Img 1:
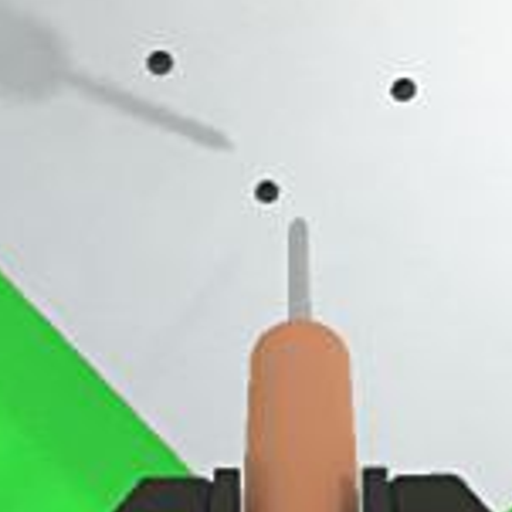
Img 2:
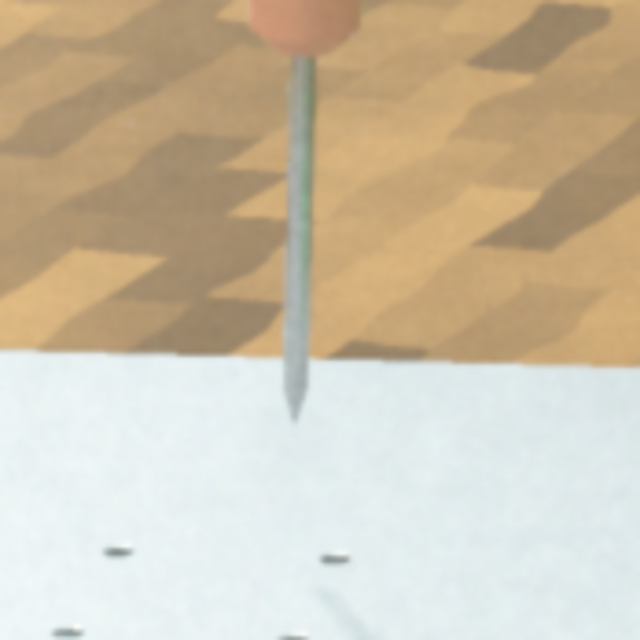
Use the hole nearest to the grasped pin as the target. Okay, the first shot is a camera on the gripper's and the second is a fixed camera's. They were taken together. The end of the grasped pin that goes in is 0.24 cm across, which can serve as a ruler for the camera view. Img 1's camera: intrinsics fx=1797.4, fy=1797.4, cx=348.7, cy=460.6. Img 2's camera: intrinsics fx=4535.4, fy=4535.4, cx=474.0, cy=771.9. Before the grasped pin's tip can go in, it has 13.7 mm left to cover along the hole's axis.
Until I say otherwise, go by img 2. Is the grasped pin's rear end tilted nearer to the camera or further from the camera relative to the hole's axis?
Nearer

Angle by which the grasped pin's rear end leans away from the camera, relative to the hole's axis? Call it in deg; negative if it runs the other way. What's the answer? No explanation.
-5

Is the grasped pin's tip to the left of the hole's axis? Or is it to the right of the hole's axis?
Left

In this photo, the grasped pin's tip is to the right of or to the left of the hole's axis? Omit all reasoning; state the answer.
Left

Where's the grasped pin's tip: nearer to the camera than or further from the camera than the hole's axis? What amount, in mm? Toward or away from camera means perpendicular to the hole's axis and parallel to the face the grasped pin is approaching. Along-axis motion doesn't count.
0 mm

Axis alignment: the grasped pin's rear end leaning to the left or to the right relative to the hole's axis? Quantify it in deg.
3° right

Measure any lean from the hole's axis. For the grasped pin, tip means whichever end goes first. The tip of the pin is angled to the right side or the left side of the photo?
It is angled to the left side.
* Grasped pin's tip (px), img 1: [298, 217]
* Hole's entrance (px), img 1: [267, 192]
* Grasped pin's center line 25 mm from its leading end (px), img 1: [299, 304]
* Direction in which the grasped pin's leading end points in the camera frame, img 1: [-0.03, -0.49, 0.87]
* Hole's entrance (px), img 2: [335, 558]
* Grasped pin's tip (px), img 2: [294, 423]
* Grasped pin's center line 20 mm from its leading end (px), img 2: [299, 226]
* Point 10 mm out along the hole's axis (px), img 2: [331, 460]
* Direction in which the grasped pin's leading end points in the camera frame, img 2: [-0.04, 0.88, 0.48]
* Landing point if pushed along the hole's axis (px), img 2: [299, 558]
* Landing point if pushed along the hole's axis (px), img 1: [286, 174]
